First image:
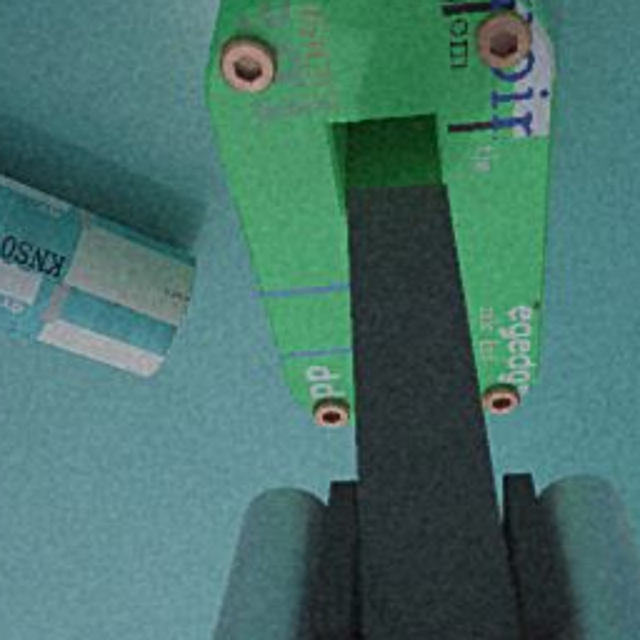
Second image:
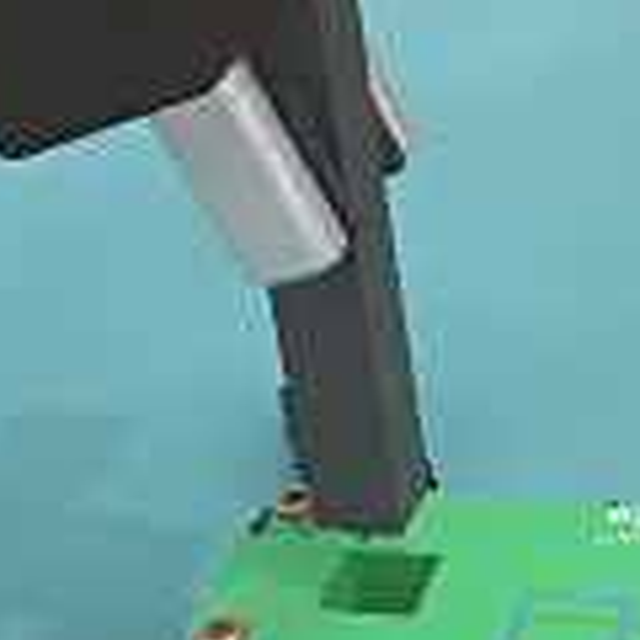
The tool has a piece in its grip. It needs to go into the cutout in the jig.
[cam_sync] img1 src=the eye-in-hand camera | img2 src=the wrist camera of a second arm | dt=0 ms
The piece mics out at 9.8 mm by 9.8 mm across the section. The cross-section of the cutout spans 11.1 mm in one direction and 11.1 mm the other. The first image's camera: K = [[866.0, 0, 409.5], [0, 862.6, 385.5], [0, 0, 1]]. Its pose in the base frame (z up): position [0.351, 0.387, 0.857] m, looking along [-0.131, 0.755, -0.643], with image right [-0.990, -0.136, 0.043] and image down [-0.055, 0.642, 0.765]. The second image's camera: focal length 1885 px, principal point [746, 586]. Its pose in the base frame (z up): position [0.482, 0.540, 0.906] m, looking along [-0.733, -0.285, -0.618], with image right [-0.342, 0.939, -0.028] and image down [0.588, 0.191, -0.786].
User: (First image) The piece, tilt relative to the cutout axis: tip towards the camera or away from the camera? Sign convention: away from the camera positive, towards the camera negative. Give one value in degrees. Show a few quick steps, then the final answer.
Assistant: If it were straight, the piece would be seen about 39° from end-on
It's seen about 39° from end-on
Its rear end leans 39 - 39 = 0°
Answer: 0
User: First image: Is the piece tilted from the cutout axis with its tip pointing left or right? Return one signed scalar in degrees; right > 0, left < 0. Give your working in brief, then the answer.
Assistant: Tip at [398, 225]
30 mm back along its center line: [423, 469]
If it were straight, that would be at [411, 470]
The difference has a component of 11.1 px right
At about 12.7 px/mm, that's 11.1 / 12.7 = 0.9 mm
Its rear end leans asin(0.9 / 30) = 2° that way, so its tip points left
Answer: -2
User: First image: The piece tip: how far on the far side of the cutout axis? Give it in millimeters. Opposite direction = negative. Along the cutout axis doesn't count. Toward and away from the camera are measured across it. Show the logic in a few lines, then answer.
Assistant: The first image: tip at [398, 225], cutout at [389, 166]
The second image: tip at [373, 507], cutout at [379, 578]
Let g be the gap along the axis, d the offset away from the first image's camera, and s the offset to the right in the first image
s ≈ 0.6 mm
In the first image it looks 5.9 mm out along the axis: 0.58 g + 0.81 d = 5.9
In the second image it looks 7.6 mm out along the axis: 0.8 g - 0.26 d + 0.54 s = 7.6
Solving: g = 9.3 mm, d = 0.6 mm
Answer: 0.6
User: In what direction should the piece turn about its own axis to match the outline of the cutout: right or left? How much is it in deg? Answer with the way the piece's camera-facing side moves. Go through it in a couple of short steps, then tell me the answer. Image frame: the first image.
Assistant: Across its tip, its midline runs from [350, 229] to [446, 221]
Matched to the cutout, that would run from [350, 231] to [446, 220]
So it's rolled about 2° right
Answer: Left, 2 degrees
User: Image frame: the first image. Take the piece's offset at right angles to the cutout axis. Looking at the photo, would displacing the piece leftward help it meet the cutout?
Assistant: Yes
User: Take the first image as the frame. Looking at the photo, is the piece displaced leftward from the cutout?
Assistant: No
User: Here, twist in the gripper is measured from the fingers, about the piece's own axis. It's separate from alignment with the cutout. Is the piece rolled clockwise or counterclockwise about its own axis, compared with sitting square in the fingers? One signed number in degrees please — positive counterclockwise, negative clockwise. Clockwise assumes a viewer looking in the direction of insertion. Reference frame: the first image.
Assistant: 0
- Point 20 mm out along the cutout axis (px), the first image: [395, 295]
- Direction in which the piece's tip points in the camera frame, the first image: [-0.07, -0.76, 0.64]
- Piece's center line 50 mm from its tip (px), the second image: [296, 58]
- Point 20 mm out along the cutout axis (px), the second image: [350, 427]
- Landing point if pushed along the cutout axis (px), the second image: [385, 575]
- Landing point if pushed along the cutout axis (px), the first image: [395, 170]
